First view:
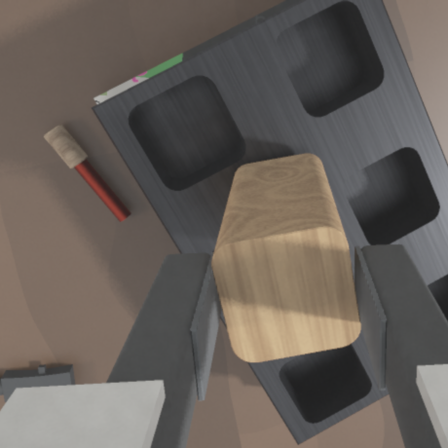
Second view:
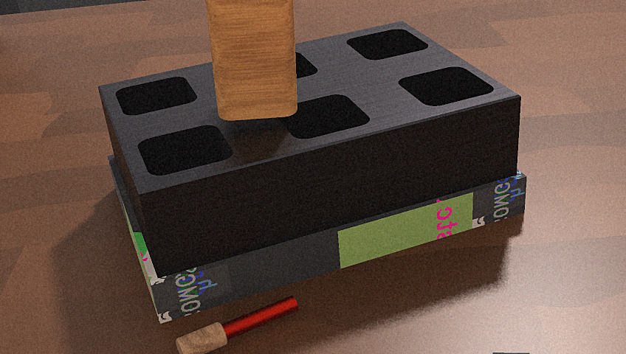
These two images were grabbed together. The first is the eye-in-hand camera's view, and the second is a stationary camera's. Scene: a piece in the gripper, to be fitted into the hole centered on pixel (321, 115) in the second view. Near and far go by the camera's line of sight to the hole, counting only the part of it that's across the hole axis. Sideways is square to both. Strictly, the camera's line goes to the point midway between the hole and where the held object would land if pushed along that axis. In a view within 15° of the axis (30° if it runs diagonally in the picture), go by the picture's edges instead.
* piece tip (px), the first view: [284, 201]
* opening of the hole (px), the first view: [263, 268]
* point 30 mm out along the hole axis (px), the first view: [274, 295]
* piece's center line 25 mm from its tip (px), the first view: [285, 223]
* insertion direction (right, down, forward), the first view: [-0.21, -0.28, 0.94]
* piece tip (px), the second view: [256, 97]
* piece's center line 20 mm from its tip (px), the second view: [253, 55]
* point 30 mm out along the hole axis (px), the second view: [315, 47]
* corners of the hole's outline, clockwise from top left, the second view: [270, 109], [342, 92], [374, 122], [297, 141]
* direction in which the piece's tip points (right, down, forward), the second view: [0.02, 0.78, 0.63]
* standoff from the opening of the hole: 0.6 cm
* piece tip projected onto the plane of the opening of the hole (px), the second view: [258, 109]
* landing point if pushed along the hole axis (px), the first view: [281, 198]
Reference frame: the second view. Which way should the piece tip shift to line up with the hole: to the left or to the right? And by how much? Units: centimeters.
2.6 cm right
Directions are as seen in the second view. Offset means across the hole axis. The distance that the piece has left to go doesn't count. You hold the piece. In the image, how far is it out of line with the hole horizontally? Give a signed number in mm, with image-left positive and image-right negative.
+26 mm
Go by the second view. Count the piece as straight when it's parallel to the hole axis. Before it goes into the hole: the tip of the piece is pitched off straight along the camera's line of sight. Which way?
Away from the lens
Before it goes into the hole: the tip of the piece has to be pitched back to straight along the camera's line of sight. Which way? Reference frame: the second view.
Toward the lens
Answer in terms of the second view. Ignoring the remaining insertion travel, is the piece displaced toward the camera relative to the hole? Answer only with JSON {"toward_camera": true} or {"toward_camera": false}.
{"toward_camera": false}
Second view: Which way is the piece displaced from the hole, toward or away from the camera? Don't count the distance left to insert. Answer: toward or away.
away
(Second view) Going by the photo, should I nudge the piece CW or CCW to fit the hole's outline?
Nudge it 16° CCW.
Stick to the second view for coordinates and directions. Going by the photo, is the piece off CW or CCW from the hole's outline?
It's off 16° CW.
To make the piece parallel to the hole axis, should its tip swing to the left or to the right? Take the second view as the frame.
right
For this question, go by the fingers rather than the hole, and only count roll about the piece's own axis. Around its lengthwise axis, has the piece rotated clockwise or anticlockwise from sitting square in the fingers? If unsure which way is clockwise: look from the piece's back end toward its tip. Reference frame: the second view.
anticlockwise
